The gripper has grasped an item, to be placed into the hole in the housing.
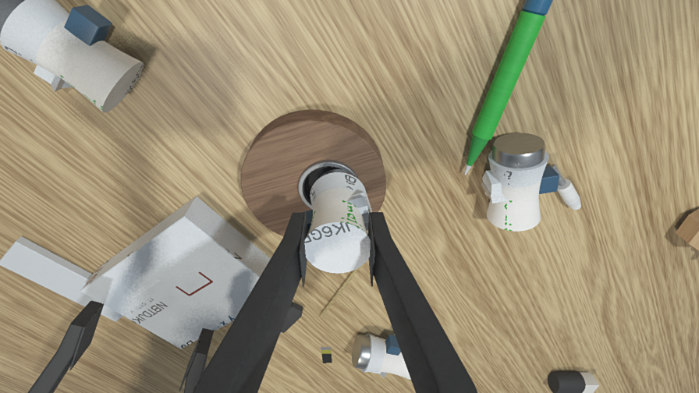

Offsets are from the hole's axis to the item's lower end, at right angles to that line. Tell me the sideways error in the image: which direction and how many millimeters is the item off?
Right, 5.4 mm

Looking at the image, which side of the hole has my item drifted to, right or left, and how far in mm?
Right, 5.4 mm

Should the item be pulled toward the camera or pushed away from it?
pushed

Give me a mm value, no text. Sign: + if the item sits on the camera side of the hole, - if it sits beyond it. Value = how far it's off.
1.8
